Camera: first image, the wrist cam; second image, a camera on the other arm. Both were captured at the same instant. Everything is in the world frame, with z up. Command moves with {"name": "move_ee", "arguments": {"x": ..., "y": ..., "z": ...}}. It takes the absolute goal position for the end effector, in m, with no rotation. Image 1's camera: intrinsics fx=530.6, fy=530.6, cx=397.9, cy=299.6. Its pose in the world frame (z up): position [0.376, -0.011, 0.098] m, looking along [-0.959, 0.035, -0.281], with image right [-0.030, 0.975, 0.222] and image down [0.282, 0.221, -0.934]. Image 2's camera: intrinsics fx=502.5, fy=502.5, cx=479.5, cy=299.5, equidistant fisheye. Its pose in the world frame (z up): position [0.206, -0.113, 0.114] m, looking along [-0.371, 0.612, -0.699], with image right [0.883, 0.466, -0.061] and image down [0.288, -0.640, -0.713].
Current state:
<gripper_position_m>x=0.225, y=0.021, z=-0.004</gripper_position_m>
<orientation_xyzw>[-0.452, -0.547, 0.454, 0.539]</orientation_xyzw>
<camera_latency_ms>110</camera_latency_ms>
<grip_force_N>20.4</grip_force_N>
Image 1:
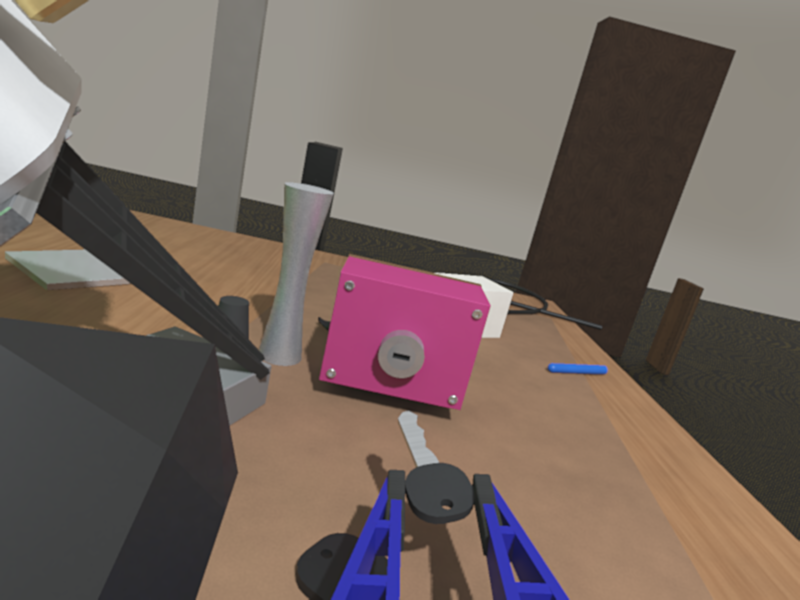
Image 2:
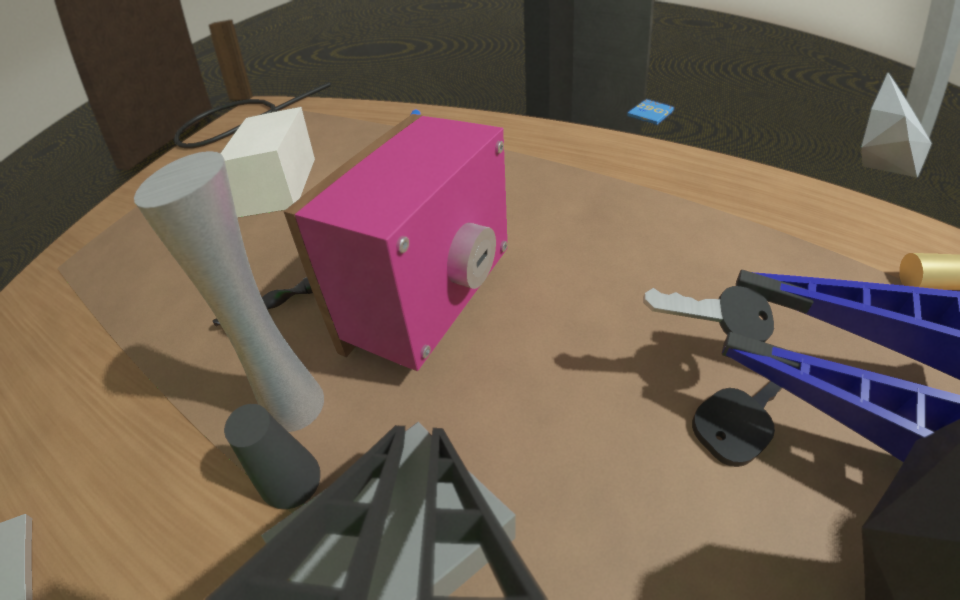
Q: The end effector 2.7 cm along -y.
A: {"name": "move_ee", "arguments": {"x": 0.225, "y": -0.006, "z": -0.004}}
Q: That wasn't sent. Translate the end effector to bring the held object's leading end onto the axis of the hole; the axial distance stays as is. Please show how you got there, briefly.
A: Now at x=0.225, y=0.021, z=-0.004
Move by x=0.000, y=-0.002, z=-0.001
x: 0.225 + 0.000 = 0.225
y: 0.021 - 0.002 = 0.019
z: -0.004 - 0.001 = -0.005
Final answer: {"name": "move_ee", "arguments": {"x": 0.225, "y": 0.019, "z": -0.005}}
